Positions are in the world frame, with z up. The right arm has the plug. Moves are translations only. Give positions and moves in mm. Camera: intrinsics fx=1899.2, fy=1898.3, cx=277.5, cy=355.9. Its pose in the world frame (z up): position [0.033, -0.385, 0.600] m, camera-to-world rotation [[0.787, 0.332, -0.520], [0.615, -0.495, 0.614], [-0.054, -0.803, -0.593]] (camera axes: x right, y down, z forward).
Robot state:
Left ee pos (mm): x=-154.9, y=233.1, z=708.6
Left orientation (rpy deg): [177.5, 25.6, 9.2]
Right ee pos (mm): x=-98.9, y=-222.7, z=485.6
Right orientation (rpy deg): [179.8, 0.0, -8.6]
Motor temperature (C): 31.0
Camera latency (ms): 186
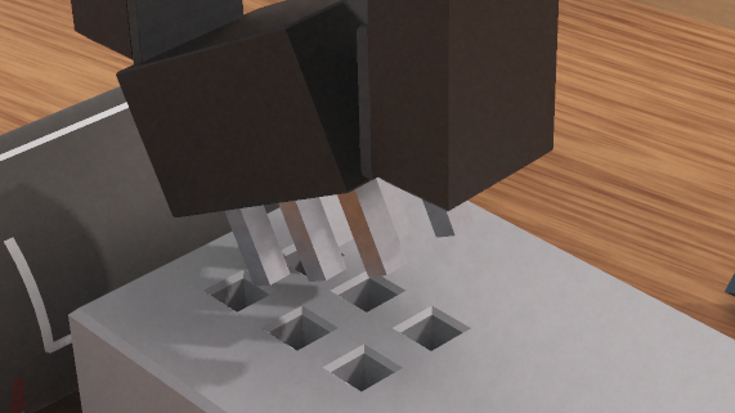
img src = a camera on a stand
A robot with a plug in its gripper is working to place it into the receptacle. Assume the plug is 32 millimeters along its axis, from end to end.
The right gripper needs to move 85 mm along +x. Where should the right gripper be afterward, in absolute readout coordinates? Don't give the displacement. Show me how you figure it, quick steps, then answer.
Now at x=-98.9, y=-222.7, z=485.6
Move by x=85.0, y=0.0, z=0.0
x: -98.9 + 85.0 = -13.9
y: -222.7 + 0.0 = -222.7
z: 485.6 + 0.0 = 485.6
Answer: x=-13.9, y=-222.7, z=485.6
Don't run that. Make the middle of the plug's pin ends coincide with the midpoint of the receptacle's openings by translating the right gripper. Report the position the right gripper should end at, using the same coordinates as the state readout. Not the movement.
x=-102.4, y=-224.4, z=477.0
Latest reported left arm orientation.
[177.5, 25.6, 9.2]
